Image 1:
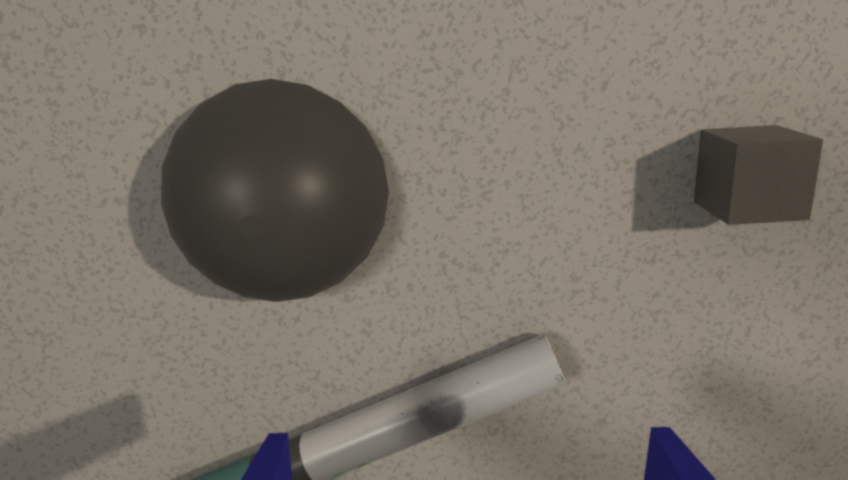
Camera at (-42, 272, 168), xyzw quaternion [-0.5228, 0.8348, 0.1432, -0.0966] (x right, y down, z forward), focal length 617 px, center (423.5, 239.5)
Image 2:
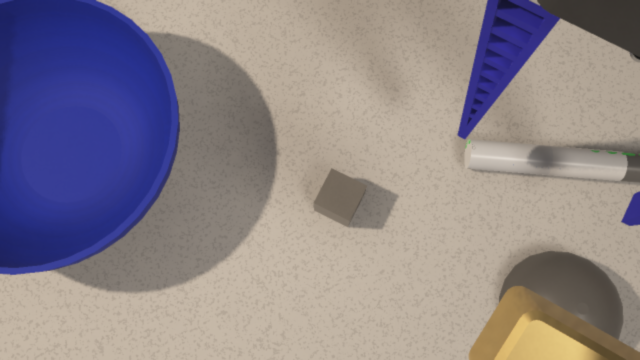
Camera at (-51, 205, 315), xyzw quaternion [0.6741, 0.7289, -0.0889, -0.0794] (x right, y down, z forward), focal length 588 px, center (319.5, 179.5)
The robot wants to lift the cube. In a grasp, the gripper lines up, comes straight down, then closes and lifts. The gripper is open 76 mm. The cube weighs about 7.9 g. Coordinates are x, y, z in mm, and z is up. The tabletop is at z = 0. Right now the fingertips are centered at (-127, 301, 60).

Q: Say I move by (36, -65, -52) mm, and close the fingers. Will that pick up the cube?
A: No
